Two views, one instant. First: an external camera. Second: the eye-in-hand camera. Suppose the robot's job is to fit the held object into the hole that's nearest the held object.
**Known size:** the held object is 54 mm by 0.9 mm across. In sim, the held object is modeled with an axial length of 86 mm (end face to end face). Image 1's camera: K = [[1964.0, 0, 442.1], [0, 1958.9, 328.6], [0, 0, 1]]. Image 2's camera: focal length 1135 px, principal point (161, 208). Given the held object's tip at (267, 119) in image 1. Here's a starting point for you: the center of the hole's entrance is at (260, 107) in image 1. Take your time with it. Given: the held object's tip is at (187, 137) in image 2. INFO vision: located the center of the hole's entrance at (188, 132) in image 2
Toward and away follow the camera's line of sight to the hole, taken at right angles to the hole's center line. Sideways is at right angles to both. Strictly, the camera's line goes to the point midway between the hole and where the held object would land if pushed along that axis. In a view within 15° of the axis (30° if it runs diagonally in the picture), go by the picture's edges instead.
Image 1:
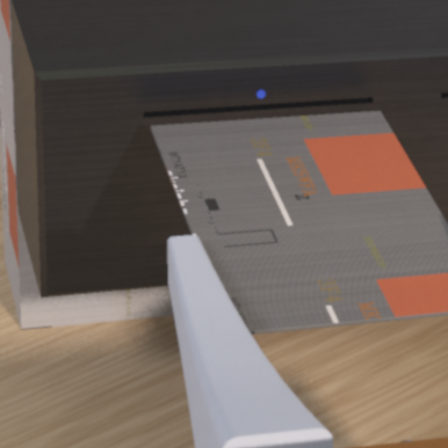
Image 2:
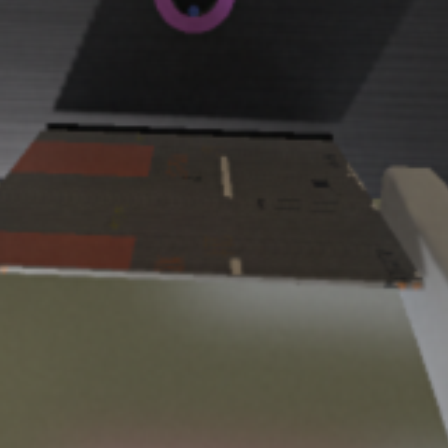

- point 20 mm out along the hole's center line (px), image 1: (280, 148)
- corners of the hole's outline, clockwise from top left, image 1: (147, 111), (369, 97), (369, 103), (147, 117)
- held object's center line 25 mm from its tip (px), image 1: (293, 171)
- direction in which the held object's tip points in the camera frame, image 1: [-0.30, -0.55, 0.78]
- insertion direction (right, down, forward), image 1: [-0.30, -0.55, 0.78]
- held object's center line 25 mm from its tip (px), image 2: (186, 165)
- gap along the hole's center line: 6.1 mm
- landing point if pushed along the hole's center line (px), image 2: (187, 131)
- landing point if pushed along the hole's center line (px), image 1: (261, 107)
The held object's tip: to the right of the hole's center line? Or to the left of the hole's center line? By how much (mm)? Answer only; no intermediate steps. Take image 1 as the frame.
0.2 mm right
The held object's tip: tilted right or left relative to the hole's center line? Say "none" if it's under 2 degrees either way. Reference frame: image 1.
none
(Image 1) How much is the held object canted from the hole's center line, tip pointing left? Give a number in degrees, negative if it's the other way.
0
